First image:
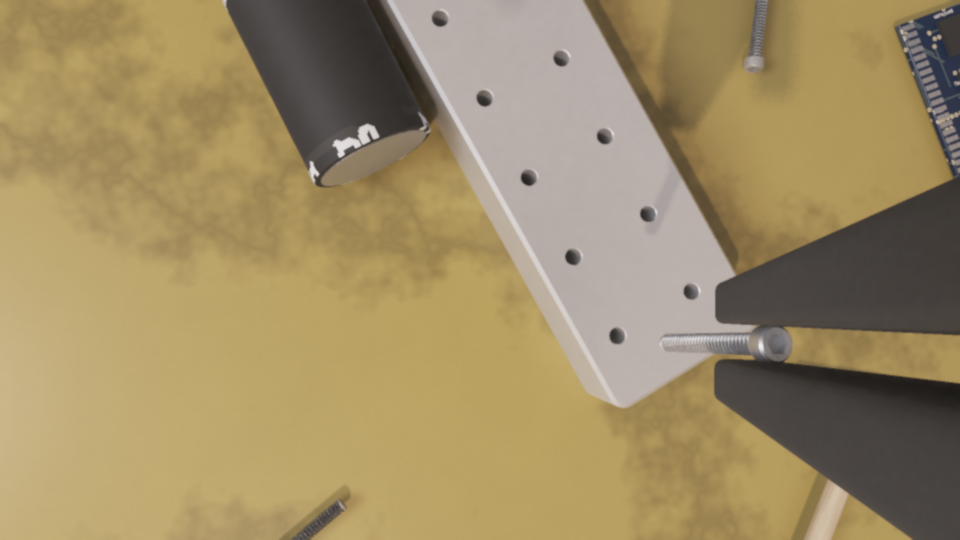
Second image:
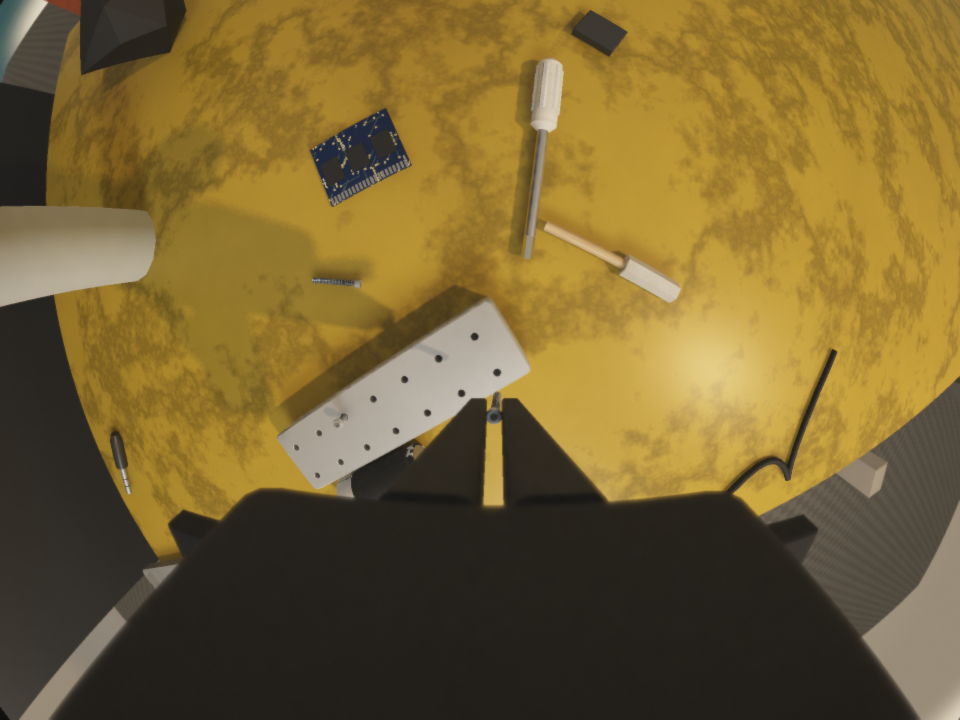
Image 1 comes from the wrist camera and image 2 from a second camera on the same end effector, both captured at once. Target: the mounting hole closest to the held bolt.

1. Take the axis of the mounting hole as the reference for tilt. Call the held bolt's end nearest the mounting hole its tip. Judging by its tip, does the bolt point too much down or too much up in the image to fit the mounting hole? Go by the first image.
down

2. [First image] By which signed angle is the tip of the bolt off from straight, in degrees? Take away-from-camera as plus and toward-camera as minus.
-5°

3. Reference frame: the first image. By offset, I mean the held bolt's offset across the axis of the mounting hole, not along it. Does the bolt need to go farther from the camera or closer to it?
Farther from the camera, by 1.1 mm.
